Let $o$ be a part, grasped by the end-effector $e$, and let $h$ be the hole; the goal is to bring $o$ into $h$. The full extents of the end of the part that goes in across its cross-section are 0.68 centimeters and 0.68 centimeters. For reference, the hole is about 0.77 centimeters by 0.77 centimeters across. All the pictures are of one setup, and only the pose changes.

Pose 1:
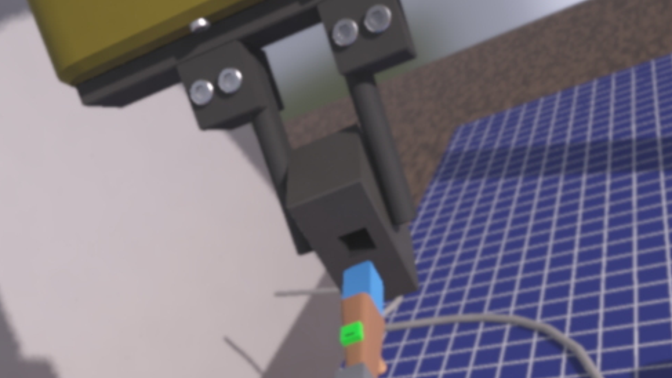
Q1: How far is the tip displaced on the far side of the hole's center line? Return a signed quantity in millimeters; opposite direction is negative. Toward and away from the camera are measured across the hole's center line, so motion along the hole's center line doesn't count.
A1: -1
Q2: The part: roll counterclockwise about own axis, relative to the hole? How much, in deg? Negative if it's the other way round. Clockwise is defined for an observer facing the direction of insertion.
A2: 2
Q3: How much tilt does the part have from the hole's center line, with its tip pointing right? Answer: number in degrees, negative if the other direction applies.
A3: 3
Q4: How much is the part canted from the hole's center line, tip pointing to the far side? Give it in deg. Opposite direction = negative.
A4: 8
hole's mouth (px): (357, 243)

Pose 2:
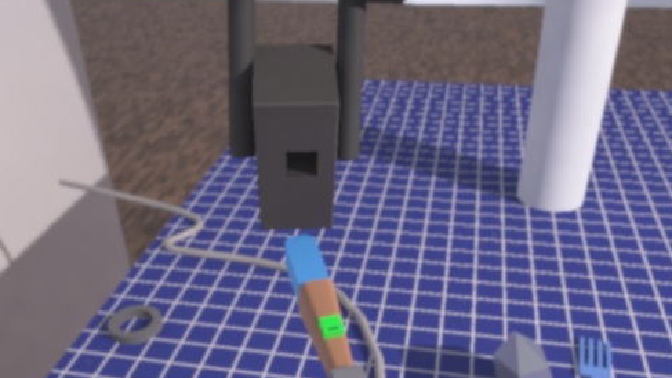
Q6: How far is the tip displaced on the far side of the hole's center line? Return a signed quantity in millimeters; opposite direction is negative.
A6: 3
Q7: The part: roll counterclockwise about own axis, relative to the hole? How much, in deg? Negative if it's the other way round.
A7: -1
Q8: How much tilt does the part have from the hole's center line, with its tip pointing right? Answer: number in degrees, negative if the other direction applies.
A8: -12
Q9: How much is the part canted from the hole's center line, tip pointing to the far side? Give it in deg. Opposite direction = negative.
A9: 0
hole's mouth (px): (301, 164)

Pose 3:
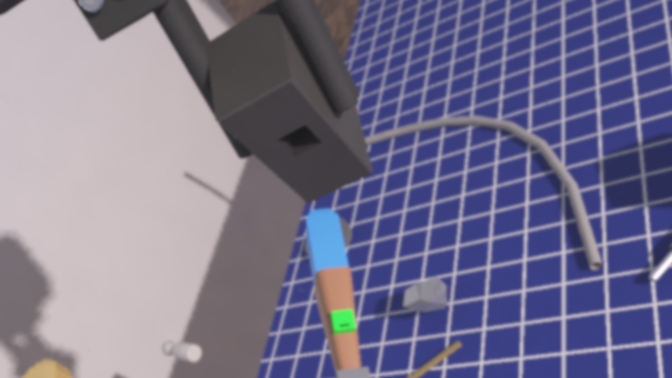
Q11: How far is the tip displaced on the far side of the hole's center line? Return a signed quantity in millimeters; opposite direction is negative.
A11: 0
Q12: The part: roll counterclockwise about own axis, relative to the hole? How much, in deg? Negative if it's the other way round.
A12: -32
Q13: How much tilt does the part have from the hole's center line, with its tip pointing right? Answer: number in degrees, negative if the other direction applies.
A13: 1
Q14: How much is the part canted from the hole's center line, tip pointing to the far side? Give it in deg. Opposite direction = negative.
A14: 0
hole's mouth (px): (299, 141)

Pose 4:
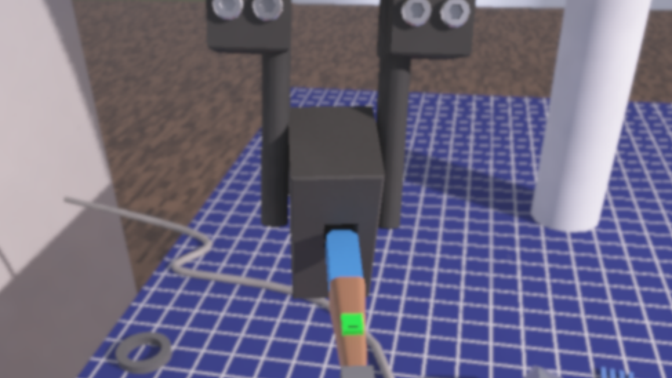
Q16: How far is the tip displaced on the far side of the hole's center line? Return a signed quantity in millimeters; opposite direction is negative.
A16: 0
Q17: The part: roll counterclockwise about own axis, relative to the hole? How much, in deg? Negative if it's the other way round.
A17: 0
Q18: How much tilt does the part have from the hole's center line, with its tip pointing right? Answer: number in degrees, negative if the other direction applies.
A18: 0
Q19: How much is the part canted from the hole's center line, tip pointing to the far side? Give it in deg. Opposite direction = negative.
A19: 0
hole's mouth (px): (340, 235)

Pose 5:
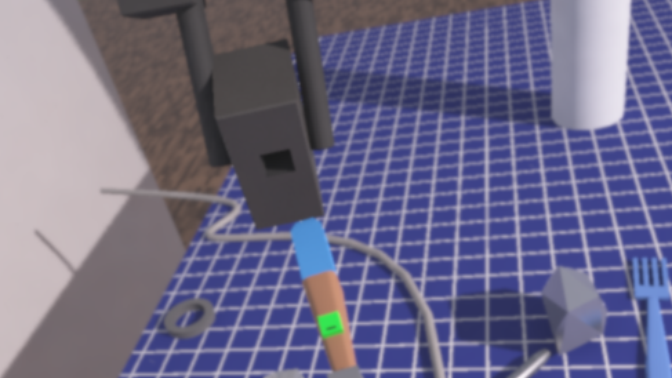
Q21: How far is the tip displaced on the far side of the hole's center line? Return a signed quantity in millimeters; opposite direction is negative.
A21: -5
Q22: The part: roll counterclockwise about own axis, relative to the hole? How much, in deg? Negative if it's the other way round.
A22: 4
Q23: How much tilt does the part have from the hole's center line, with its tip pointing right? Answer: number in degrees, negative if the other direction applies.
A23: -5
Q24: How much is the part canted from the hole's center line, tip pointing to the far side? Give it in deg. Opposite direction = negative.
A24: -4
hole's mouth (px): (277, 163)

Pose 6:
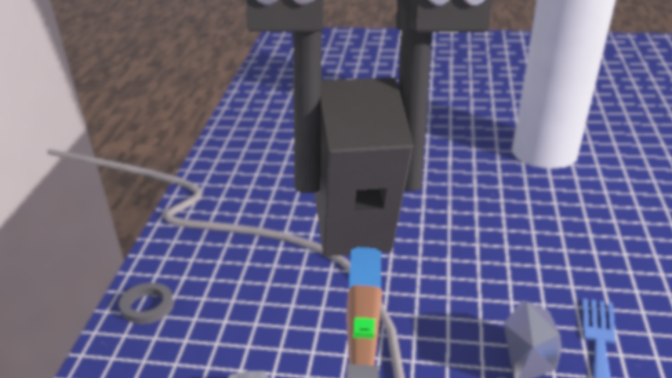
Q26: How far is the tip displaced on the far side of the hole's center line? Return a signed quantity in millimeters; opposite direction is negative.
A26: -2
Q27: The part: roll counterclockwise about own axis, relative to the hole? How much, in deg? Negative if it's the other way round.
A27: 0
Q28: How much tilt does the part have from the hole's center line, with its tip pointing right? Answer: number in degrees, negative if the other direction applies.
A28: 8
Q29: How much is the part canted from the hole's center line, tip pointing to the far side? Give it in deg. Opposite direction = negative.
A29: 15
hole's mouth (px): (370, 199)

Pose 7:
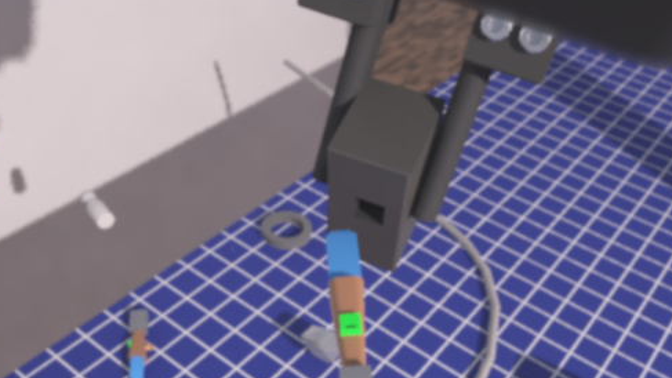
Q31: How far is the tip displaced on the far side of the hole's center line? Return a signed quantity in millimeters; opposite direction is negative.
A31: -4
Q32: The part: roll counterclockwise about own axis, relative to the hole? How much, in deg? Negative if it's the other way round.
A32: 4
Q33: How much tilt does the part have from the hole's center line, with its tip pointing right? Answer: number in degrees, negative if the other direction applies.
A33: -23
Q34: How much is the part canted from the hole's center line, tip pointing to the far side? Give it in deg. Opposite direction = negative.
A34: 16
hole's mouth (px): (368, 211)
